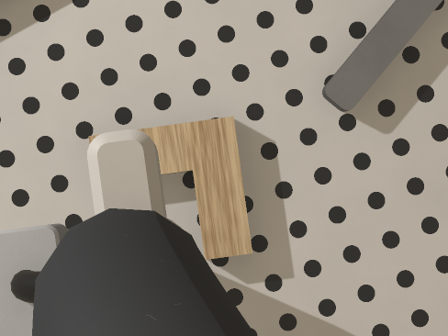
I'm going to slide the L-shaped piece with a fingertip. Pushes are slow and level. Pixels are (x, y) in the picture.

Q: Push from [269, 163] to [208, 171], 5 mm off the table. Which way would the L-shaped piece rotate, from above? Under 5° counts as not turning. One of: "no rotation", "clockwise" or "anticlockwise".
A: no rotation

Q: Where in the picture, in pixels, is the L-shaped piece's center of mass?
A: [186, 173]

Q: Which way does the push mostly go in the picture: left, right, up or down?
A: left
